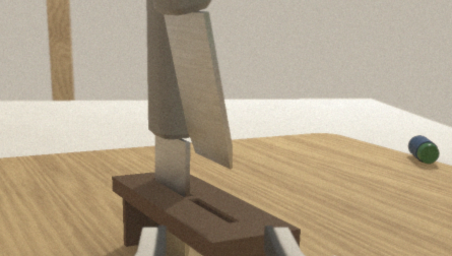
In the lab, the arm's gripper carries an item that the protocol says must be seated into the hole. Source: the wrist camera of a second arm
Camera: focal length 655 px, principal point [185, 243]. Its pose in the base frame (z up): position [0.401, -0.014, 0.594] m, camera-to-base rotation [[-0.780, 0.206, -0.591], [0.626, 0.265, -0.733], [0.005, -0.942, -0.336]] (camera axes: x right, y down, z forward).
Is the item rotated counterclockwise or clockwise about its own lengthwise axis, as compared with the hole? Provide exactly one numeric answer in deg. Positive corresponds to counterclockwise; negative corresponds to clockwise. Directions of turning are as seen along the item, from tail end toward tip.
1
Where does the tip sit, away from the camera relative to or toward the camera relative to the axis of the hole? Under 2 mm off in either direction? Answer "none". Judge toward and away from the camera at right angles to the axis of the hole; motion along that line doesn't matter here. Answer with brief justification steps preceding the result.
Tip at [213, 160], hole at [212, 209]
Gap along the axis ≈ 15.8 mm
Pushed straight in, it lands at [212, 206]
Its miss has a component of 3.6 px away from the camera
Scale that way ≈ 0.84 px/mm
Offset = 3.6 / 0.84 = 4.3 mm
Final answer: away
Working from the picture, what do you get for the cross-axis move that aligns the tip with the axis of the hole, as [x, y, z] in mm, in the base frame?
[2.7, 3.2, 0.0]
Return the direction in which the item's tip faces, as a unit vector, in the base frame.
[-0.24, 0.03, -0.97]
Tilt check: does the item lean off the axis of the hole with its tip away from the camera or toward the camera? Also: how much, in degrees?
away, 8°
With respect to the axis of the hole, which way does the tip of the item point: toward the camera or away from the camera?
away
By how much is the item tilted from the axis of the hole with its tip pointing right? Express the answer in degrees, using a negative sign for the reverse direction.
11
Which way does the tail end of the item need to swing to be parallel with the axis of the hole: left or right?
right
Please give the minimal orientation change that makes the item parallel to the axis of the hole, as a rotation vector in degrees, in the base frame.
[-2, -14, 0]
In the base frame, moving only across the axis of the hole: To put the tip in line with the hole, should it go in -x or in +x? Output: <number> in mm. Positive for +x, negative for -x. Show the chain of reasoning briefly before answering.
Move right ≈ 0.1 mm, along [-0.75, 0.66, 0.00]
Move away from the camera ≈ -4.2 mm, along [-0.66, -0.75, 0.00]
x: 0.1 × -0.75 + -4.2 × -0.66 = 2.7 mm
Final answer: 2.7
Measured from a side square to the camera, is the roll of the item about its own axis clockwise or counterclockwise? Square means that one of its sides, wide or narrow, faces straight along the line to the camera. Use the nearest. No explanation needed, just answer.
counterclockwise
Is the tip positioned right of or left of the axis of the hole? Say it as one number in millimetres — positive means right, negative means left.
-0.1
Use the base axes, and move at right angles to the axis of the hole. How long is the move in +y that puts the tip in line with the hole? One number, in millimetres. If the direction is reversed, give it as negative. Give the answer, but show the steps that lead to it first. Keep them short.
Move right ≈ 0.1 mm, along [-0.75, 0.66, 0.00]
Move away from the camera ≈ -4.2 mm, along [-0.66, -0.75, 0.00]
y: 0.1 × 0.66 + -4.2 × -0.75 = 3.2 mm
Final answer: 3.2
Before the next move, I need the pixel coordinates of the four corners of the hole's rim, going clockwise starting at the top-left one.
[190, 199], [197, 198], [237, 221], [229, 222]
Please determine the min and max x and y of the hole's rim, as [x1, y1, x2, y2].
[190, 198, 237, 222]
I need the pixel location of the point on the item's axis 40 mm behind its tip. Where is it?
[189, 38]
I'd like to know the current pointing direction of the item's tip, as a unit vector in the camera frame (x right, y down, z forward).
[0.20, 0.87, 0.44]
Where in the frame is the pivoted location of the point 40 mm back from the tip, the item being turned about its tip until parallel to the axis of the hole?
[215, 33]
